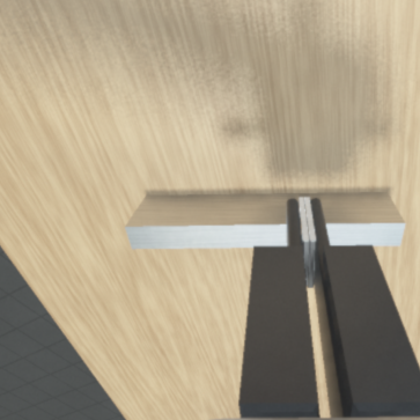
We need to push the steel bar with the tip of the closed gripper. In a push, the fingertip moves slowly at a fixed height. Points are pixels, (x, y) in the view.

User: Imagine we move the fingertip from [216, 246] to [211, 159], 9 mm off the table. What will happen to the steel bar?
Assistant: It slides, and turns clockwise by about 40° (seen from above).

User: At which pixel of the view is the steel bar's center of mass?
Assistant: [266, 219]

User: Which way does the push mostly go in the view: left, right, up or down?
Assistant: up
